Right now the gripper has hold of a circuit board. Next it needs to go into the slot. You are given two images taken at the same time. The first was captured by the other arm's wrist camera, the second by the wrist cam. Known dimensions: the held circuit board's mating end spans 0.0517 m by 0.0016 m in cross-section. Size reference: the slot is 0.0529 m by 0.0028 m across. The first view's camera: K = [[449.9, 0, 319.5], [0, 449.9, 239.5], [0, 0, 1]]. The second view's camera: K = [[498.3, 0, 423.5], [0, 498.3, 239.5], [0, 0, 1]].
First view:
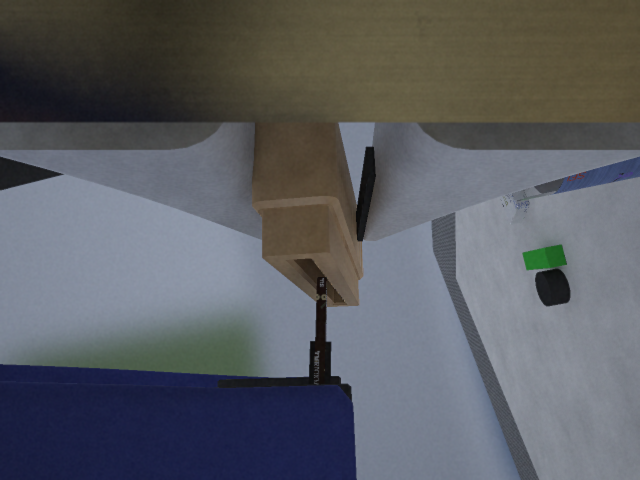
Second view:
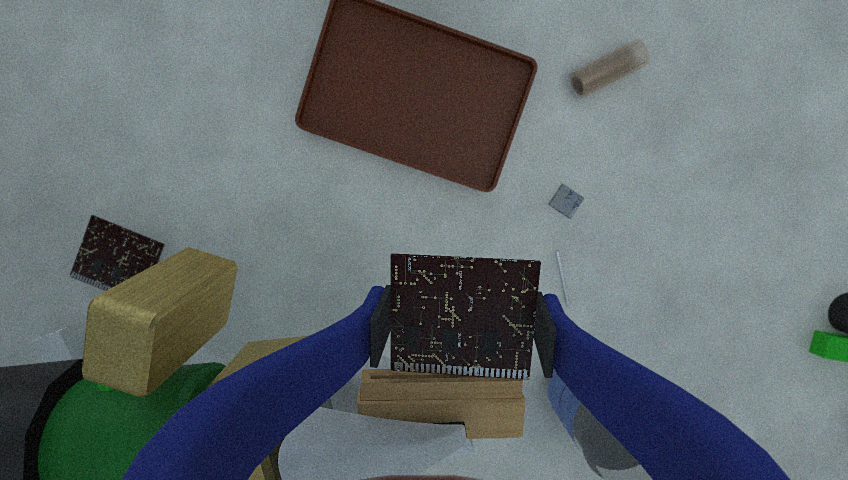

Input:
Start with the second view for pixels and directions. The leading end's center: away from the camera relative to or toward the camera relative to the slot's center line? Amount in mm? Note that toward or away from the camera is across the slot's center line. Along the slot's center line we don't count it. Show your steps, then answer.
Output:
The second view: leading end at (459, 374), slot at (441, 375)
The first view: leading end at (323, 298), slot at (325, 288)
Let g be the gap along the axis, d the offset away from the second view's camera, and s the offset to the right in the second view
s ≈ 6.6 mm
In the second view it looks 0.5 mm out along the axis: 0.86 g + 0.5 d - 0.01 s = 0.5
In the first view it looks -0.5 mm across the axis (right is positive): 1.0 d + 0.02 s = -0.5
Solving: g = 1.0 mm, d = -0.6 mm
Final answer: 0.6 mm toward
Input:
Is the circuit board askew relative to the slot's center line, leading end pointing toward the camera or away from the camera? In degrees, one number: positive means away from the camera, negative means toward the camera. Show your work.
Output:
Leading end at (459, 374)
30 mm back along its center line: (462, 301)
If it were straight, that would be at (462, 299)
The difference has a component of 1.7 px toward the camera
At about 1.05 px/mm, that's 1.7 / 1.05 = 1.6 mm
Its tail end leans asin(1.6 / 30) = 3° that way, so its leading end points away from the camera
Final answer: 3
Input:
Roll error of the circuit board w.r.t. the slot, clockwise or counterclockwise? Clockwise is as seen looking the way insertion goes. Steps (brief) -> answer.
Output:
Across its leading end, its midline runs from (392, 369) to (527, 378)
Matched to the slot, that would run from (391, 375) to (525, 373)
So it's rolled about 8° clockwise
Final answer: Clockwise
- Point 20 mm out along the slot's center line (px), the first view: (328, 391)
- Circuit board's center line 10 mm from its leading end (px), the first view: (322, 345)
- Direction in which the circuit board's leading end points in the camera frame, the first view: [0.03, -0.96, 0.26]
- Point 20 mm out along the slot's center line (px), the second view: (442, 326)
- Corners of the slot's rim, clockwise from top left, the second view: (371, 374), (510, 372), (511, 376), (370, 377)
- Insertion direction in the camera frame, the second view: [-0.02, 0.97, 0.26]
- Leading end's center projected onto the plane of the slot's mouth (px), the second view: (459, 376)
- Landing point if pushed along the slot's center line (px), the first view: (323, 293)
